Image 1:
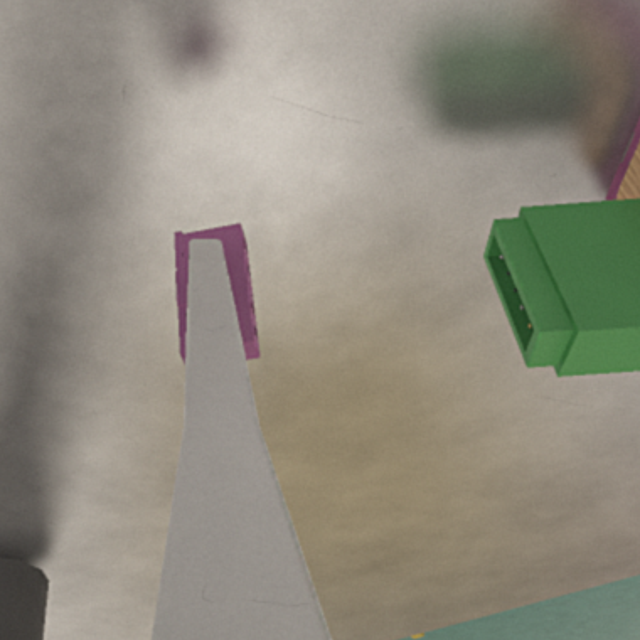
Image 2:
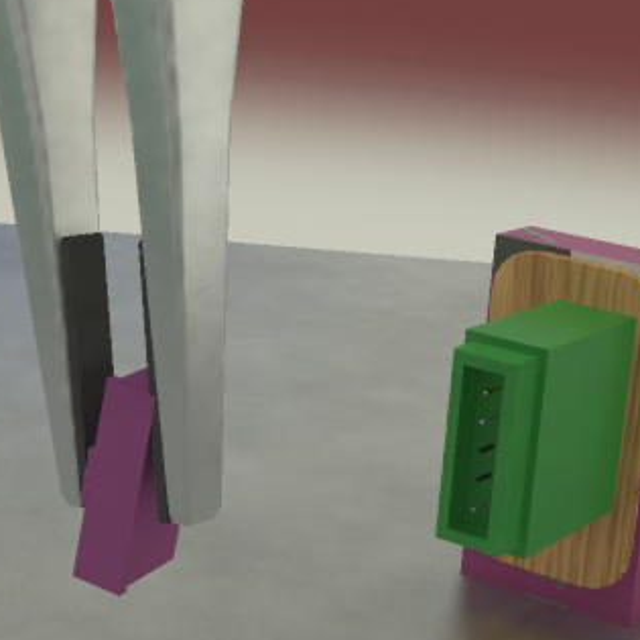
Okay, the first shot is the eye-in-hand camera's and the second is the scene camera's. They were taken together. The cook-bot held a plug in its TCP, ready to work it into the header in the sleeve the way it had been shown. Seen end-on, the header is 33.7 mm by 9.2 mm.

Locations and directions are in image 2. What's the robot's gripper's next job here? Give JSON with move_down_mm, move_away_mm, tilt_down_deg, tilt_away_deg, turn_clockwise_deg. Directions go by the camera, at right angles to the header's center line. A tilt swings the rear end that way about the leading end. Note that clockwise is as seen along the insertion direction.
{"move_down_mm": 18.6, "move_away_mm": -11.6, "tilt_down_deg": -5, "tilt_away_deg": 8, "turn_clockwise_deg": -8}

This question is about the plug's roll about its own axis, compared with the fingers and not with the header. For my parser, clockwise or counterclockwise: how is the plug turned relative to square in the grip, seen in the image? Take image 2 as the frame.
clockwise

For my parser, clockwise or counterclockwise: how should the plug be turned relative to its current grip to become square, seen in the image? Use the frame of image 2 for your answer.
counterclockwise
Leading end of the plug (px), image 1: (250, 287)
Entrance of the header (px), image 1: (508, 290)
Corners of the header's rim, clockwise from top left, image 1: (493, 233), (534, 330), (525, 352), (487, 256)
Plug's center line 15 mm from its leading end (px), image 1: (189, 298)
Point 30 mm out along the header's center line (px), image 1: (394, 298)
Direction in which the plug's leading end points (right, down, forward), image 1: [0.98, -0.18, -0.13]
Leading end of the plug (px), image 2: (169, 460)
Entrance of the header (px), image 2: (475, 453)
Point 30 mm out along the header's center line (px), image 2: (390, 490)
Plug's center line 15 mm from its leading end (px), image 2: (119, 485)
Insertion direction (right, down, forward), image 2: [0.52, -0.18, 0.84]
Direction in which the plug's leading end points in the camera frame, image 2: [0.38, -0.21, 0.90]
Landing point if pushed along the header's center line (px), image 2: (395, 382)
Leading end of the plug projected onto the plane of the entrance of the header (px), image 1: (540, 267)
